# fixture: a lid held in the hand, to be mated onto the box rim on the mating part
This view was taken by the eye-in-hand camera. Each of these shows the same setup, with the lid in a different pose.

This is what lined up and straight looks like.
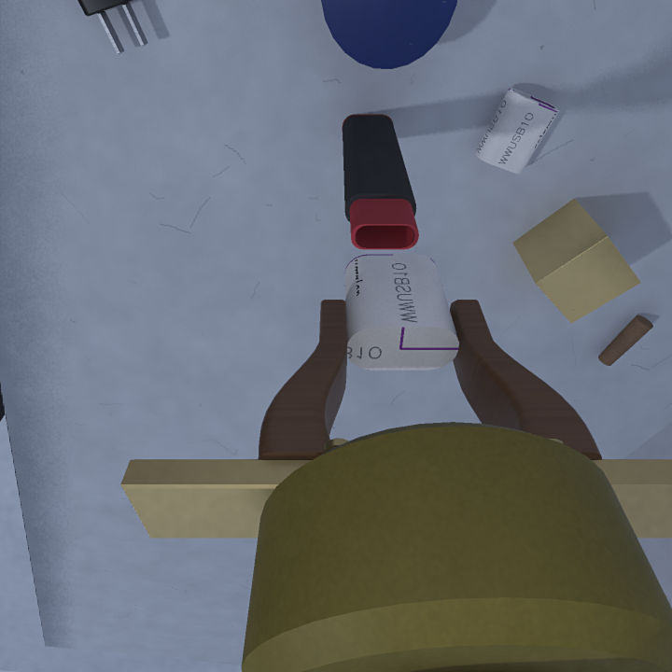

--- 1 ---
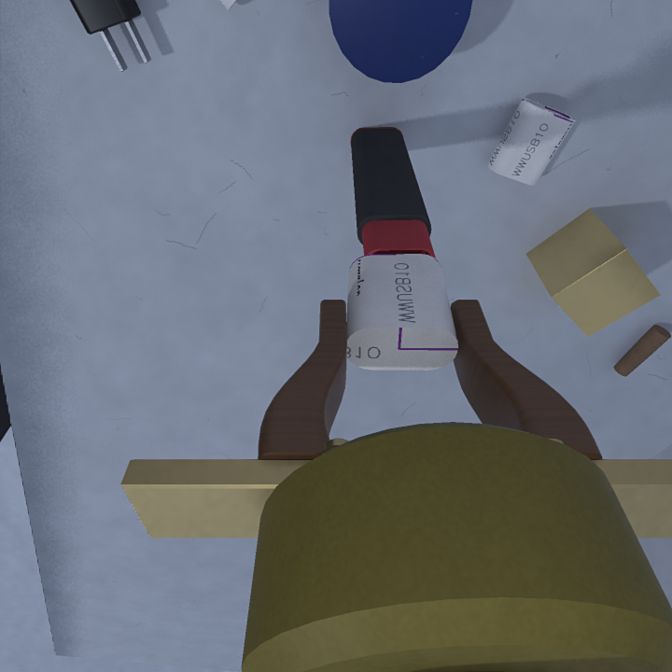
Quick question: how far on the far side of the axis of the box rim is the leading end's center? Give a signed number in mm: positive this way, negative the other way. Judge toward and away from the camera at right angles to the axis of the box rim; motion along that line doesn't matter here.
-3.9
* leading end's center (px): [394, 274]

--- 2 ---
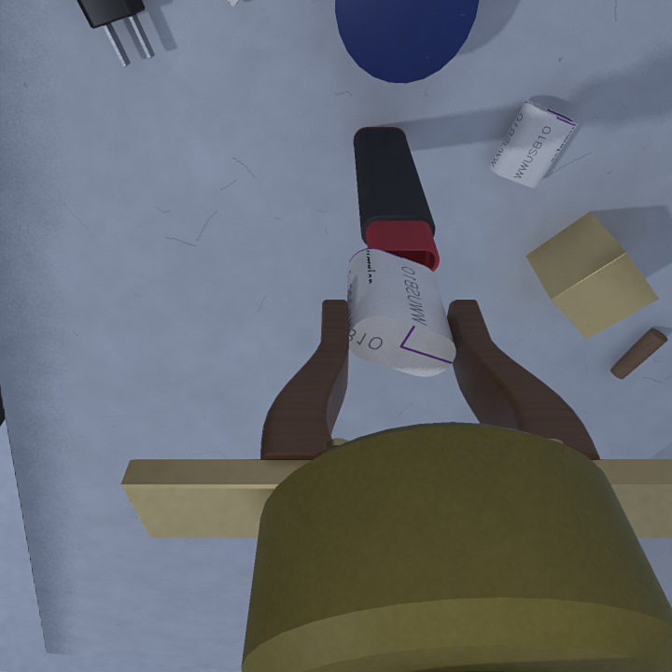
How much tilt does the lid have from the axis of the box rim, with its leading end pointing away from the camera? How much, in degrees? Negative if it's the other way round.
2
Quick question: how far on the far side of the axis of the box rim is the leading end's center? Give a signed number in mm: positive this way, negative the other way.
-3.7
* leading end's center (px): [391, 276]

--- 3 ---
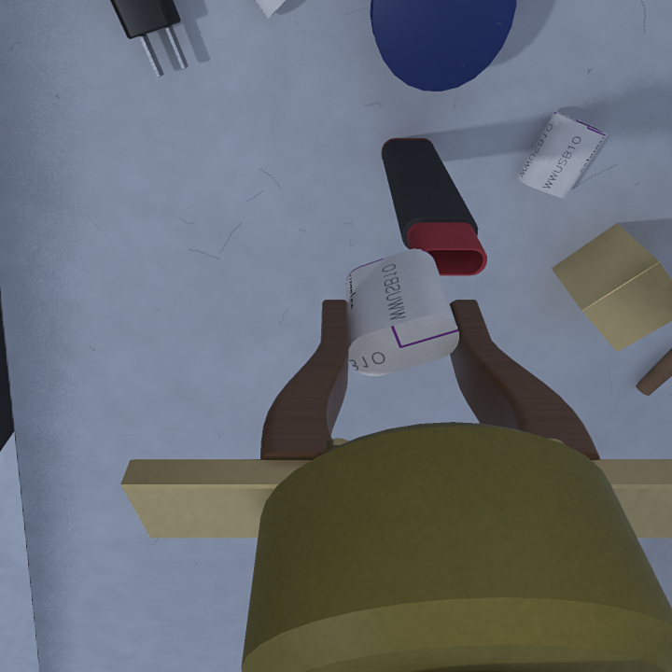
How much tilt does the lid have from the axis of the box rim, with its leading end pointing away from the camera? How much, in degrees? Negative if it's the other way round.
0
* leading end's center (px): [390, 277]

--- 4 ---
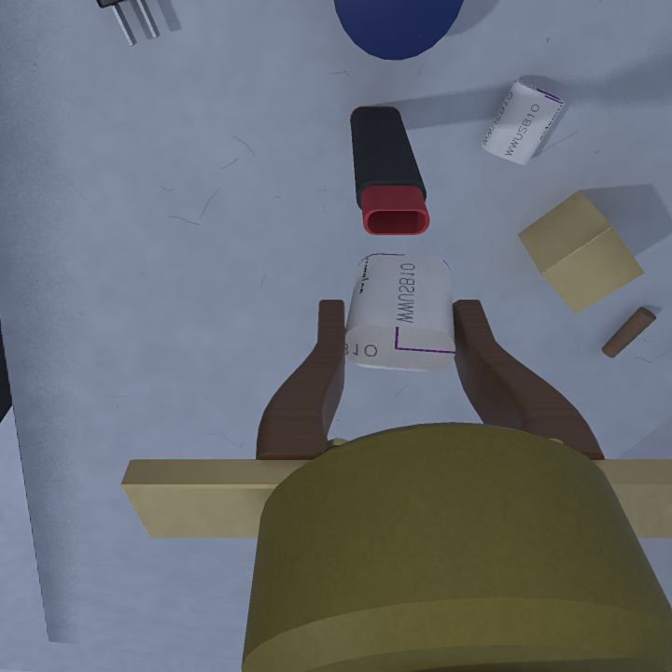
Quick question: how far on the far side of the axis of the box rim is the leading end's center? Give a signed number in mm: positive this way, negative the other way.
1.9
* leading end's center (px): [403, 274]

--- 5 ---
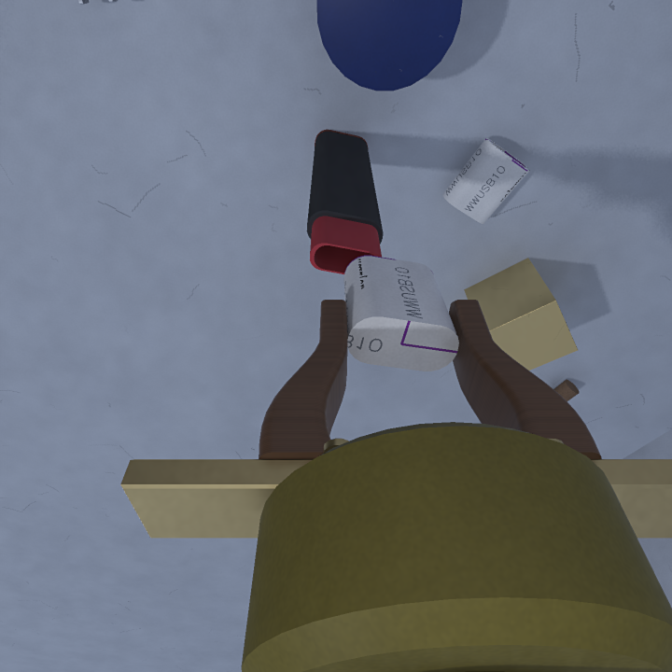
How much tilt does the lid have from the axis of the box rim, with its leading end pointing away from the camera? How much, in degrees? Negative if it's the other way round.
3
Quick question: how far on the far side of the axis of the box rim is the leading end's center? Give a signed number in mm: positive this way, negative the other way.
5.0
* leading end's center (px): [389, 280]

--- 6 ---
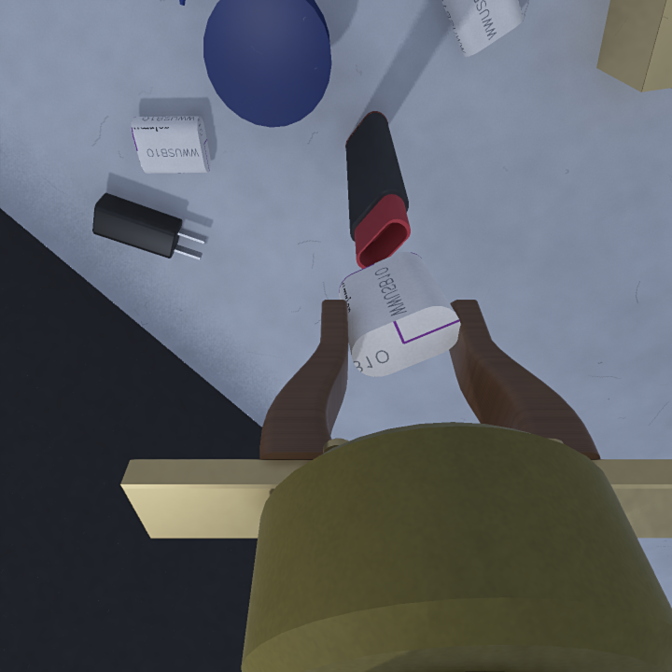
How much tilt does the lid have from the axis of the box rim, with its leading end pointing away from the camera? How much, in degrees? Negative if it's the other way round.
7
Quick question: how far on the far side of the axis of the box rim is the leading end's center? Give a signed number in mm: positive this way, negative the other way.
-1.8
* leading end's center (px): [382, 283]
